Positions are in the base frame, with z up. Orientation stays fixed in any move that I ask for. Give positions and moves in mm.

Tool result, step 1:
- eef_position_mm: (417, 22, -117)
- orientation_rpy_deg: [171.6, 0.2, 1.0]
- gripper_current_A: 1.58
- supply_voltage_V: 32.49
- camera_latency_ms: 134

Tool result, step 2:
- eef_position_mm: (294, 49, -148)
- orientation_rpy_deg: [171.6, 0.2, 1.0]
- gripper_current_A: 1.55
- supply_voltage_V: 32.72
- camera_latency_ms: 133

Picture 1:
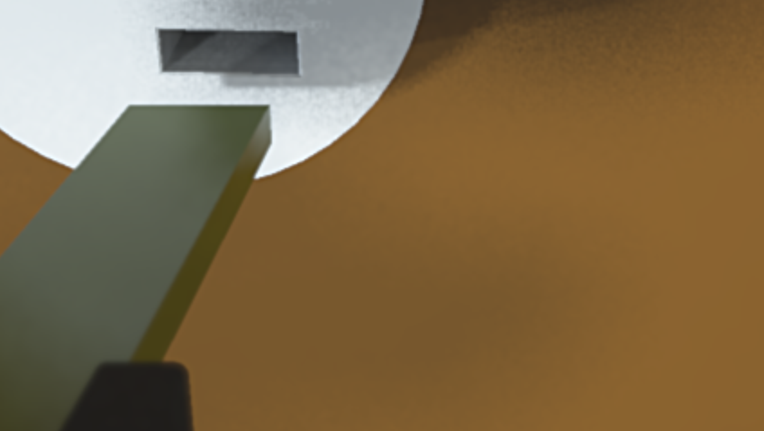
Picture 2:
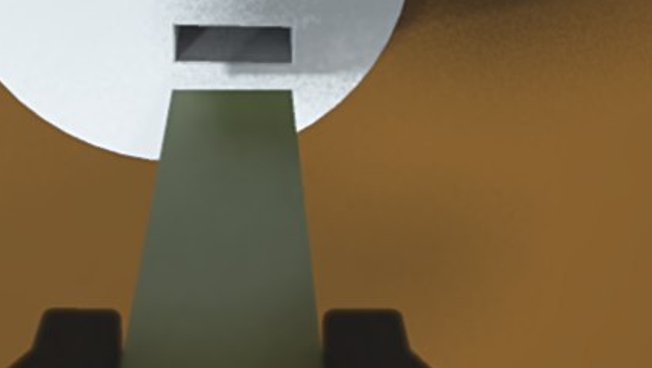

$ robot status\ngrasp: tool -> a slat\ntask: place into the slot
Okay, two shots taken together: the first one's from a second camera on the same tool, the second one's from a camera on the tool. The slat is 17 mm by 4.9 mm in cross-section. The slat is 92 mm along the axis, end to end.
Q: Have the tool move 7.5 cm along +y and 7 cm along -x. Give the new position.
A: (224, 124, -148)

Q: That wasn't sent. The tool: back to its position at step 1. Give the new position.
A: (417, 22, -117)
